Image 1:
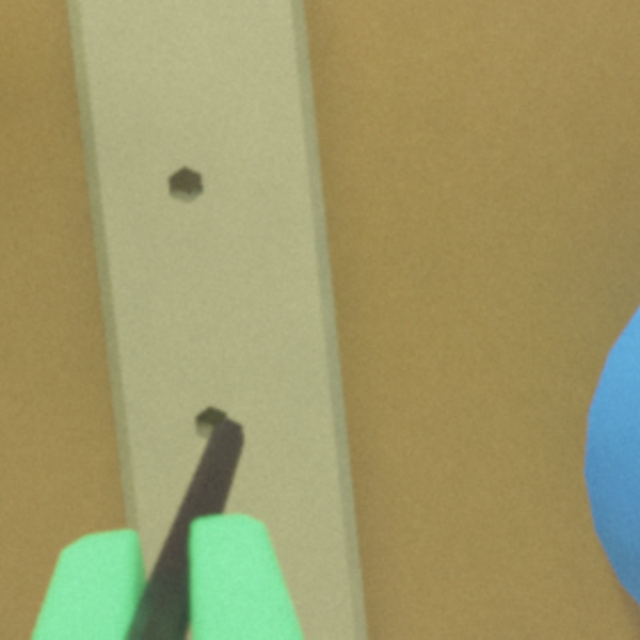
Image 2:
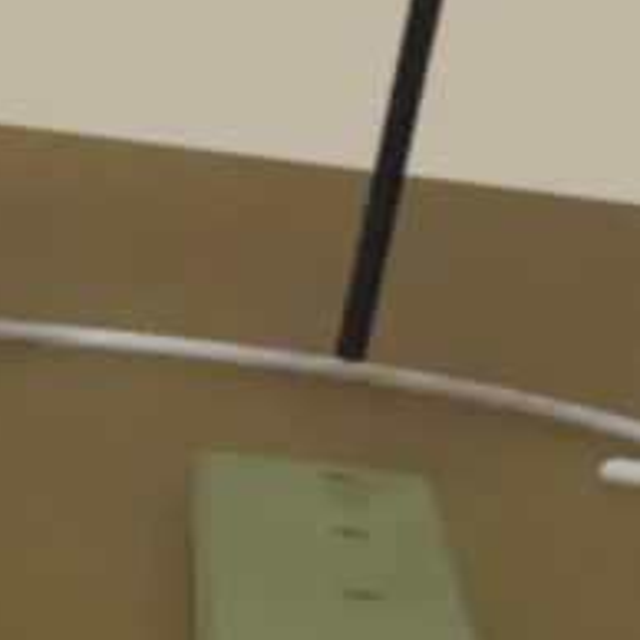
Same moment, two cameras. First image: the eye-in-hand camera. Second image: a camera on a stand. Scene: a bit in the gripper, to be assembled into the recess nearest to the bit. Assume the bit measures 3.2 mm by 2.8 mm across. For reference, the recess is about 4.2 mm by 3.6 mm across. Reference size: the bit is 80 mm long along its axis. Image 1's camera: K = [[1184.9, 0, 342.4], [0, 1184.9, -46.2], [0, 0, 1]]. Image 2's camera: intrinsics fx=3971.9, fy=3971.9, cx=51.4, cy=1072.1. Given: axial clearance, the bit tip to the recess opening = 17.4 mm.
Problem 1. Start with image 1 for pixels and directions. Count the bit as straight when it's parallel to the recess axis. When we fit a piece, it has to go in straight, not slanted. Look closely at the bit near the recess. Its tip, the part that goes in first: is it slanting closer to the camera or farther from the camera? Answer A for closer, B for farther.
B

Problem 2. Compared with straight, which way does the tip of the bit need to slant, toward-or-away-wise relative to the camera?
Toward the camera

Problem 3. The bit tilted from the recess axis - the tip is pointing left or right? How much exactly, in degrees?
Right, 5 degrees

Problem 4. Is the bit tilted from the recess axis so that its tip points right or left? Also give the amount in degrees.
Right, 5 degrees

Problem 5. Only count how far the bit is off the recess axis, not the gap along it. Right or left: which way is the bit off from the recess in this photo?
It's off to the right.

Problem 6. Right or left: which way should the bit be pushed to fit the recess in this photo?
It should be pushed to the left.

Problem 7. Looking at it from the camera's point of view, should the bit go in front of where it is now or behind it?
behind

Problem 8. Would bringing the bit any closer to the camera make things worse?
Yes

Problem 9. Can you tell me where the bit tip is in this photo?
(229, 435)

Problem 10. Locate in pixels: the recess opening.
(211, 424)

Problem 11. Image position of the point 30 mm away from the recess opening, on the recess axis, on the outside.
(205, 587)

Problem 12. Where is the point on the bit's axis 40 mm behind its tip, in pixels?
(173, 587)

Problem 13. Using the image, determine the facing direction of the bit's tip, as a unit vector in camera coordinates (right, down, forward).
[-0.01, 0.17, 0.99]

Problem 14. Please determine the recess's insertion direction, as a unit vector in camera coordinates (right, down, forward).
[-0.09, -0.06, 0.99]

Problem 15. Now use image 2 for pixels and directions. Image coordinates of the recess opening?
(348, 532)

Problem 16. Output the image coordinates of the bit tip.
(349, 357)

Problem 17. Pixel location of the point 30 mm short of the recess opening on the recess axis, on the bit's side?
(393, 213)

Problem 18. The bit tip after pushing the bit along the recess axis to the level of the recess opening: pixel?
(323, 544)

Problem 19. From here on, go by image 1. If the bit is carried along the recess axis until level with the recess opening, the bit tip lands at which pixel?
(229, 360)
